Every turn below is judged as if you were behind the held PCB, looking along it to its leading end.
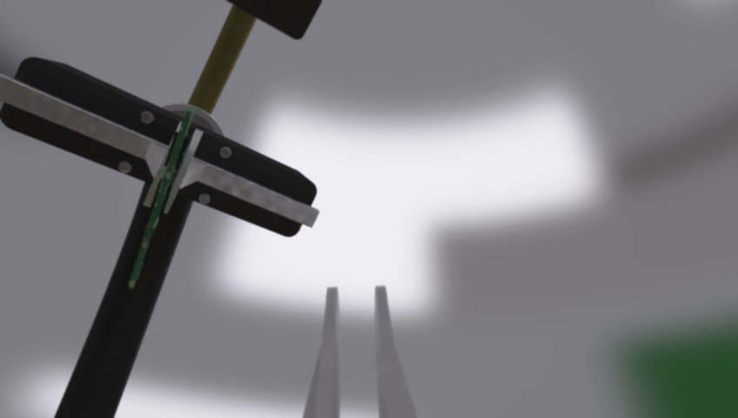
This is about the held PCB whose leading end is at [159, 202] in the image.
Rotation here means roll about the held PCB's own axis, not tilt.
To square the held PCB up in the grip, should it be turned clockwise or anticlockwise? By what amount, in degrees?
5.5° anticlockwise

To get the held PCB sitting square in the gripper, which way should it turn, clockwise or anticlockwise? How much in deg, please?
5.5° anticlockwise
